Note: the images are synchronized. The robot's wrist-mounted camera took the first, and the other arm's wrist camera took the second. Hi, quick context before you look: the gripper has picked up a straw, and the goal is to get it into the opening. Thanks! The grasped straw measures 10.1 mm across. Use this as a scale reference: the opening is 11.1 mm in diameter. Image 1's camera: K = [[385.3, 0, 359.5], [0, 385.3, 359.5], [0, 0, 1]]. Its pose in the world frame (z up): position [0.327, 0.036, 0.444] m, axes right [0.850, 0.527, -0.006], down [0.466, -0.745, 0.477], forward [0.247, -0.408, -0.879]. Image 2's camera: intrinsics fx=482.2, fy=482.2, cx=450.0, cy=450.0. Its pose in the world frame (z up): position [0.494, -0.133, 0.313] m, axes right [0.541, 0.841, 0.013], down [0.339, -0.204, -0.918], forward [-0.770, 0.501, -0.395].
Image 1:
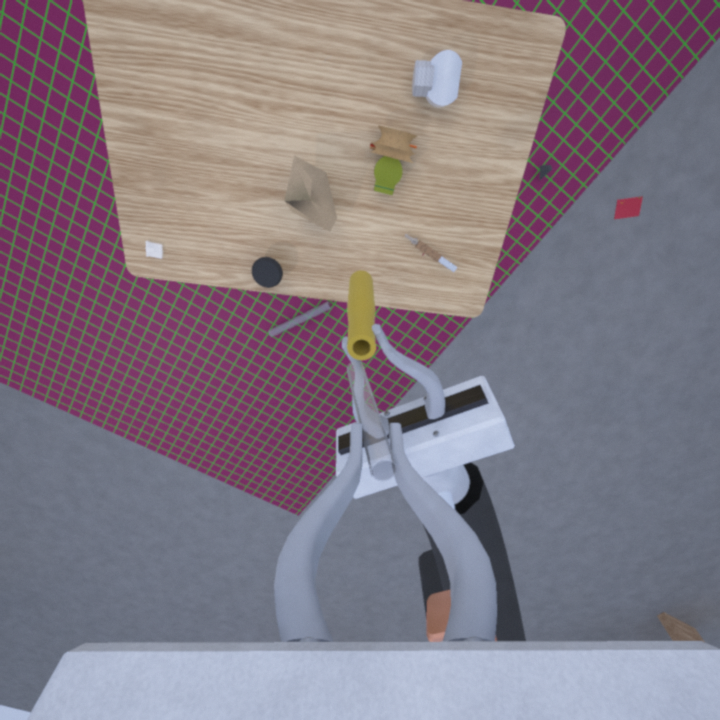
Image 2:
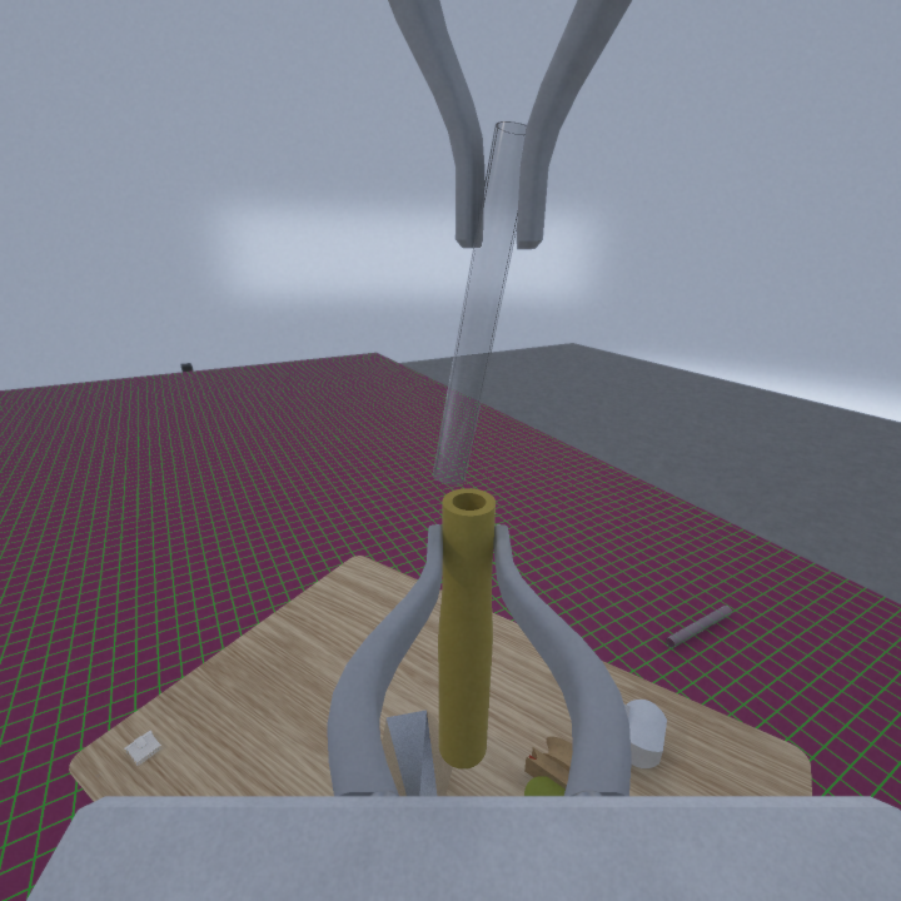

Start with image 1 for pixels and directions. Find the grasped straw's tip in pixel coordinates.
[355, 369]
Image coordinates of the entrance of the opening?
[361, 347]
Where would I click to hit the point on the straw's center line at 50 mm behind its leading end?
[367, 412]
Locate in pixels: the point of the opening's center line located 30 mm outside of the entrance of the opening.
[361, 374]
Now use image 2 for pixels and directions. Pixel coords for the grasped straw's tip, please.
[448, 477]
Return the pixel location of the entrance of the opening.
[469, 501]
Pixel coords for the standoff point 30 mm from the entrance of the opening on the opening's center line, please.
[471, 415]
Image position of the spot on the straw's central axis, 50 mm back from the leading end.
[481, 310]
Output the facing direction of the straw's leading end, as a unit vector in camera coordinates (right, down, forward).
[-0.17, 0.92, 0.36]
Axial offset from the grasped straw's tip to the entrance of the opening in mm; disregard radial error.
11.9 mm
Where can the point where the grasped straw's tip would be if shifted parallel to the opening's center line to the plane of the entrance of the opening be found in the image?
[448, 510]
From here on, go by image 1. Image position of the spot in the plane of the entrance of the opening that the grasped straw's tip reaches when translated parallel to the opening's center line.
[355, 359]
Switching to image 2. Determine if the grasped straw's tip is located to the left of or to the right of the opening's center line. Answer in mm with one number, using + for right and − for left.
-6.5
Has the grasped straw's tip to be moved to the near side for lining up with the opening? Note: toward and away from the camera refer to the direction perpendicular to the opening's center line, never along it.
no
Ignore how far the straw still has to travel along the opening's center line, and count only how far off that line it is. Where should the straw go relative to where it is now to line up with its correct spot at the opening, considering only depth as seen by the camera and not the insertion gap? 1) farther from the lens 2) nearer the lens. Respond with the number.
1
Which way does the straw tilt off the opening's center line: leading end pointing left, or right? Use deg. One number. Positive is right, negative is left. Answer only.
-10
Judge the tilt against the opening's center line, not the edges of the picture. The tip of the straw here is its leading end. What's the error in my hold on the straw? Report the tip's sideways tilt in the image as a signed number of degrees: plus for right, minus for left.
-10°
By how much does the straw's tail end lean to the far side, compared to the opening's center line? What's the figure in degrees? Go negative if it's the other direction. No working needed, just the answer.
4
